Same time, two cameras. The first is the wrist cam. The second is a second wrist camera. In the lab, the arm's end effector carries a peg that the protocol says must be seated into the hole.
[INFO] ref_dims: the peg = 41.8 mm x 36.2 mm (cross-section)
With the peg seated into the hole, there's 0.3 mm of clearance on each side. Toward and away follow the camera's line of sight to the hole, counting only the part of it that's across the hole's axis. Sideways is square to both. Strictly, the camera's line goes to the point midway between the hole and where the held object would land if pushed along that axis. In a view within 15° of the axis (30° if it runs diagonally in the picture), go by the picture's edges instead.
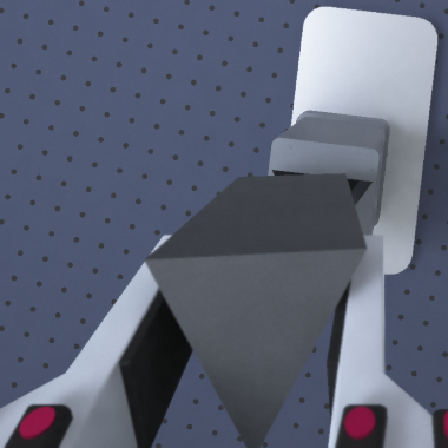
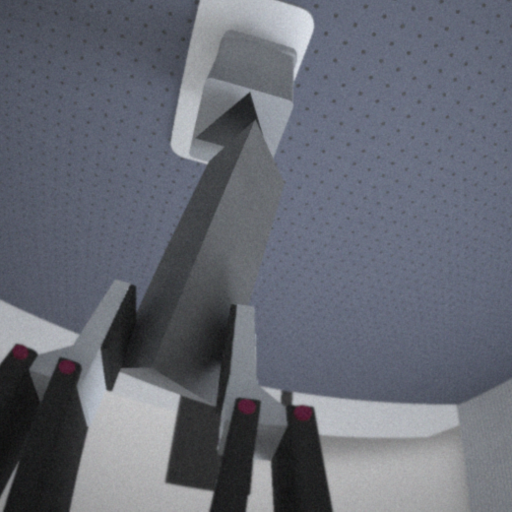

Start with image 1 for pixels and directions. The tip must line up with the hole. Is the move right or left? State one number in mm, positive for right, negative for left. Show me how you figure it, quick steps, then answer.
Tip at (292, 206), hole at (318, 205)
Gap along the axis ≈ 14.4 mm
Pushed straight in, it lands at (299, 195)
Its miss has a component of 21.3 px left
Scale that way ≈ 2.37 px/mm
Offset = 21.3 / 2.37 = 9.0 mm
=> 9.0

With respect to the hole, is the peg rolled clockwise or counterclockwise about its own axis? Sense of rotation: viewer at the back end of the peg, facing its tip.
Counterclockwise

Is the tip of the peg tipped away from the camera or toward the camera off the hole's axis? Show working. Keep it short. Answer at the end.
If it were straight, the peg would be seen about 21° from end-on
It's seen about 11° from end-on
Its back end leans 21 - 11 = 10° toward the camera, so its tip points away from the camera
=> Away

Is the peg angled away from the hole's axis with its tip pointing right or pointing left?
Left

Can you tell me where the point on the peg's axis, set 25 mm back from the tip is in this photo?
(288, 219)

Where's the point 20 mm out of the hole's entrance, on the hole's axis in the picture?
(310, 221)

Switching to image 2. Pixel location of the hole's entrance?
(237, 130)

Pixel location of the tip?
(249, 156)

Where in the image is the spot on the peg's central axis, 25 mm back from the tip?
(234, 192)

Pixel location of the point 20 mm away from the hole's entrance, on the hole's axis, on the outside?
(232, 153)

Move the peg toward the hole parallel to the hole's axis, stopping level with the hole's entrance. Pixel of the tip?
(251, 139)

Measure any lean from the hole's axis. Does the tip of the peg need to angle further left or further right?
Further left

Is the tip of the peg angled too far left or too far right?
Too far right
